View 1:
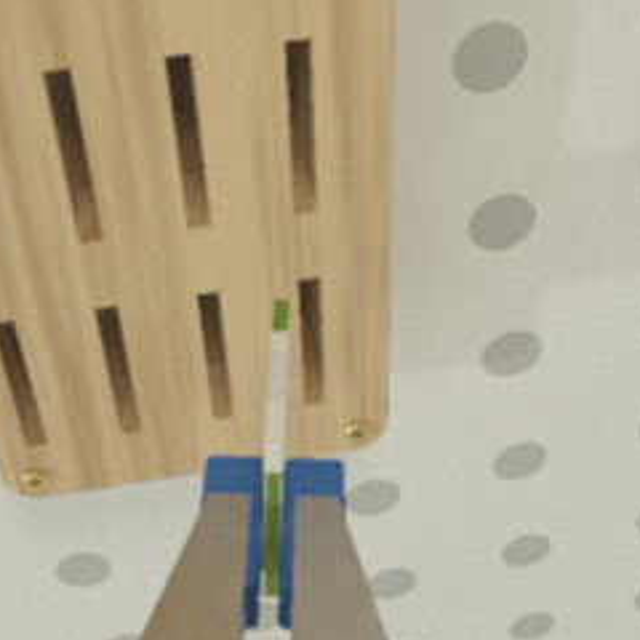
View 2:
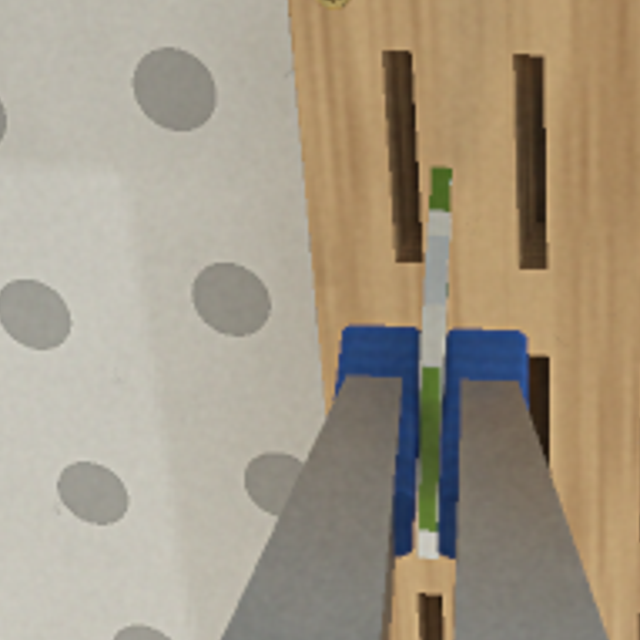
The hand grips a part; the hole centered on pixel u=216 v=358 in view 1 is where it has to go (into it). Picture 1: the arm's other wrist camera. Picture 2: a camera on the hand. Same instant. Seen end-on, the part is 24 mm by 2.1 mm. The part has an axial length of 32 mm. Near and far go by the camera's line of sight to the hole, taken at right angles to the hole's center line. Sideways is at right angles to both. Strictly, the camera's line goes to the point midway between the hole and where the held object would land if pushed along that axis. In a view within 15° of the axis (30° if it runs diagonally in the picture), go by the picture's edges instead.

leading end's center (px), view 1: (279, 374)
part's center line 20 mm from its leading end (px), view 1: (275, 463)
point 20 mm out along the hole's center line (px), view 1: (233, 456)
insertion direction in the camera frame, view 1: [-0.16, -0.73, 0.66]
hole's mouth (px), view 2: (530, 165)
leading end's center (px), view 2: (439, 262)
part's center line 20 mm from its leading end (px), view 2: (433, 382)
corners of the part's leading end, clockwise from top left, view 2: (431, 165), (452, 166), (446, 351), (427, 350)
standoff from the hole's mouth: 12 mm
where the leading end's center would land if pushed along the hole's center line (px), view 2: (461, 216)
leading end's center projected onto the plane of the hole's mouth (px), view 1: (267, 318)

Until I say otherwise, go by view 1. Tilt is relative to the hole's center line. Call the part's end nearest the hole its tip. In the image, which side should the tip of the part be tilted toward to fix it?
Left

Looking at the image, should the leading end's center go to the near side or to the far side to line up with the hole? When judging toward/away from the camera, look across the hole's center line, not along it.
far side

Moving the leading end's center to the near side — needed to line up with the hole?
no

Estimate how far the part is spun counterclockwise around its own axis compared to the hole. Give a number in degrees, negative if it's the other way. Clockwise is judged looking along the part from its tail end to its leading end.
-5

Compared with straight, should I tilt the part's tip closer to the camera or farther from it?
Closer to the camera.

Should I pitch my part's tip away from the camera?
No.
